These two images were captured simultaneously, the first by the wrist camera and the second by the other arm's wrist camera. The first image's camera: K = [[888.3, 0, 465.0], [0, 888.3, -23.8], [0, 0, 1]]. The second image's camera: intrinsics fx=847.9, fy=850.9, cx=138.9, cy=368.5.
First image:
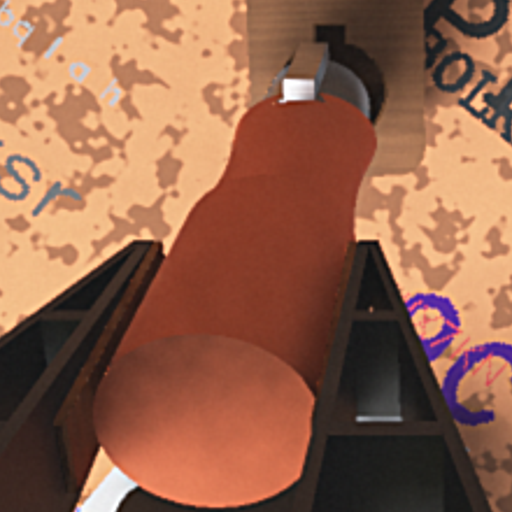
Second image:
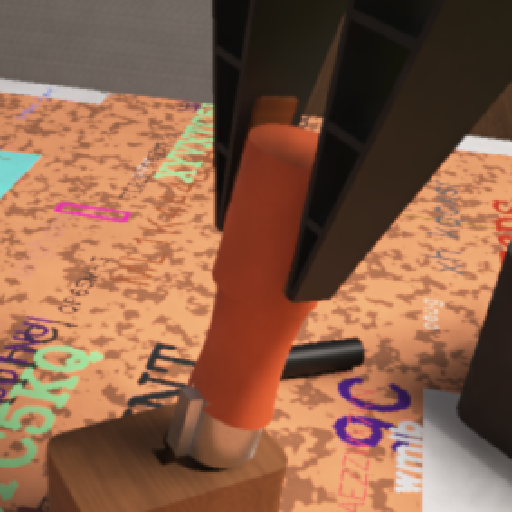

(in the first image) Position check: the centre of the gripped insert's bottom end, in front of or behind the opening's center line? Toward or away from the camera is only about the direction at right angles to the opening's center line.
behind
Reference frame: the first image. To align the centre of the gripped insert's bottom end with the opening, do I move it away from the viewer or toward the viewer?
toward
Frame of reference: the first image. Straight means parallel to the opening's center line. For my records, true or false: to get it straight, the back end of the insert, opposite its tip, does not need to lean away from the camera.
True
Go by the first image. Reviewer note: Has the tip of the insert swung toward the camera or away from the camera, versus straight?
The tip has swung 9.1° toward the camera.
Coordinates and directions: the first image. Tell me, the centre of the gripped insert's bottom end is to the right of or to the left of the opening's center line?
left
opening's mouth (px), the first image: [332, 93]
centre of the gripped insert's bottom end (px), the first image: [318, 103]
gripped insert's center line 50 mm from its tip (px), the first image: [272, 235]
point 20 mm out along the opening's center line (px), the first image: [322, 122]
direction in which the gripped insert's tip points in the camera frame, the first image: [0.00, -0.31, 0.95]
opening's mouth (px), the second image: [204, 443]
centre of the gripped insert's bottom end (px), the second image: [215, 443]
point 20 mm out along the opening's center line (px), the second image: [210, 389]
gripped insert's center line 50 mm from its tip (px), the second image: [261, 297]
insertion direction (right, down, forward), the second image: [-0.03, 0.81, 0.59]
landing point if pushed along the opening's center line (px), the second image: [215, 447]
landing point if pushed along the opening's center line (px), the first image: [319, 101]
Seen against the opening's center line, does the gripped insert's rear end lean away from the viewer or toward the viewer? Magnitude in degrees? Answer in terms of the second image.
away, 2.2°
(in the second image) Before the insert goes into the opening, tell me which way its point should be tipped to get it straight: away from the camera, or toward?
Away
